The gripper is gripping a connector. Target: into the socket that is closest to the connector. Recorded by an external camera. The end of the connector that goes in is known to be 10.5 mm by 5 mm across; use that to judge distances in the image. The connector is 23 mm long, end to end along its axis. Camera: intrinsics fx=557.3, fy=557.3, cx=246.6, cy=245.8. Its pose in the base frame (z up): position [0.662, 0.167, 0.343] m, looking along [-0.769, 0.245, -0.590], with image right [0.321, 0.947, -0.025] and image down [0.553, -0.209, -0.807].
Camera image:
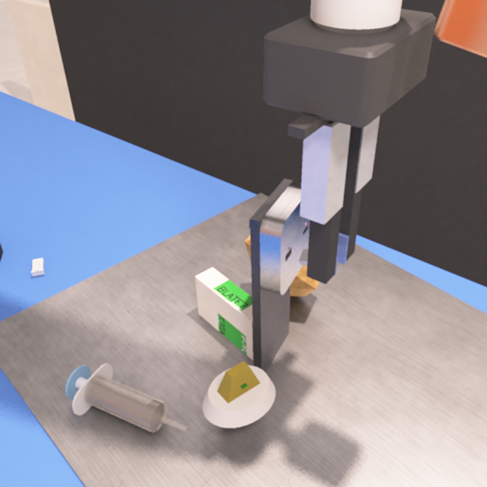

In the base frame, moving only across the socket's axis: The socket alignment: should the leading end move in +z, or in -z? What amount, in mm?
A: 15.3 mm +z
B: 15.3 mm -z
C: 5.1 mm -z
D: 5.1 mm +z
C
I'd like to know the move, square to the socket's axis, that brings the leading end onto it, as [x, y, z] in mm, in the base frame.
[-3.7, 3.6, -5.1]
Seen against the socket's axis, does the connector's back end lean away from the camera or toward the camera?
toward
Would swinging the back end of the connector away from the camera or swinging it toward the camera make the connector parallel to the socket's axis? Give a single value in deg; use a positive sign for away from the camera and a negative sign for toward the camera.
17.7
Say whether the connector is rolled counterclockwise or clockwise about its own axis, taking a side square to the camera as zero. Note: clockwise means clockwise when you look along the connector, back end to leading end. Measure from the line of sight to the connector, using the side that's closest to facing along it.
clockwise
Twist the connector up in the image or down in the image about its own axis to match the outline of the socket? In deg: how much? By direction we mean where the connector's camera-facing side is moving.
Unclear from this view: somewhere between 38.0° up and 8.0° up. A closer look or another angle would help.
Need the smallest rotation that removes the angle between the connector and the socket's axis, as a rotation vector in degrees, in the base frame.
[-14, 14, 6]
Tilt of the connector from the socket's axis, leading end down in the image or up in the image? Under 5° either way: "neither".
down
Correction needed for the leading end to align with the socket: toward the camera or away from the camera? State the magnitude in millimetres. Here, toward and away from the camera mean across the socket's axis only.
Hard to tell from this view: somewhere between 1.0 mm away and 11.0 mm away. I'd look again from closer, or from another side.
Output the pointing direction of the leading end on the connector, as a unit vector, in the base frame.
[-0.73, -0.59, -0.34]
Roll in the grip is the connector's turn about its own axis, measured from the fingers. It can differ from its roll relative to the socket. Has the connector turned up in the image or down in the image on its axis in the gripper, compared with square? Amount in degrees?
Unclear from this view: somewhere between 1.0° up and 30.0° down. A closer look or another angle would help.
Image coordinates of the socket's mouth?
(288, 254)
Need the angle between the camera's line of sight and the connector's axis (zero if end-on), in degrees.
57.4°
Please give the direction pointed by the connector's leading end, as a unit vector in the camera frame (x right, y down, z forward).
[-0.79, 0.00, 0.62]
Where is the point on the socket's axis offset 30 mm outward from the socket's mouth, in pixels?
(329, 265)
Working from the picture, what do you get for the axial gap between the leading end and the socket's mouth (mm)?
12.0 mm
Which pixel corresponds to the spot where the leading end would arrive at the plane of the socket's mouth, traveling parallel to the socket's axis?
(285, 252)
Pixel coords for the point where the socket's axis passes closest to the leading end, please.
(304, 258)
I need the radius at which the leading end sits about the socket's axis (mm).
7.3 mm
